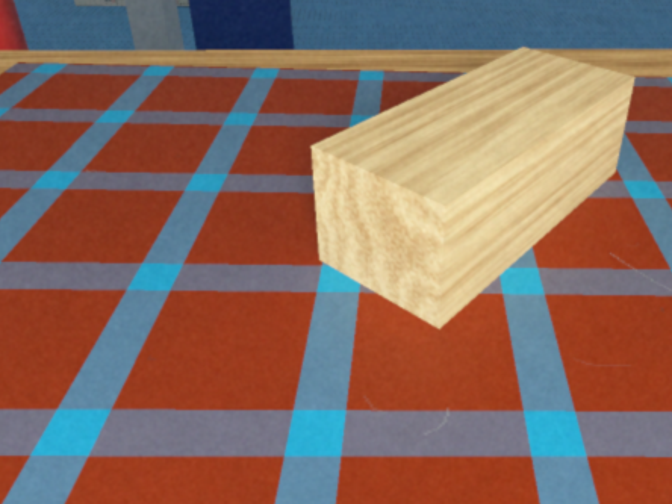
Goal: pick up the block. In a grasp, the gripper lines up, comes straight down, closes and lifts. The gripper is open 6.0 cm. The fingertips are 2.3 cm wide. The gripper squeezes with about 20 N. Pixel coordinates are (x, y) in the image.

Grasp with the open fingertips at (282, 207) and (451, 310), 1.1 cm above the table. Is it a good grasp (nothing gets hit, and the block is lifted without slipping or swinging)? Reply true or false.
true
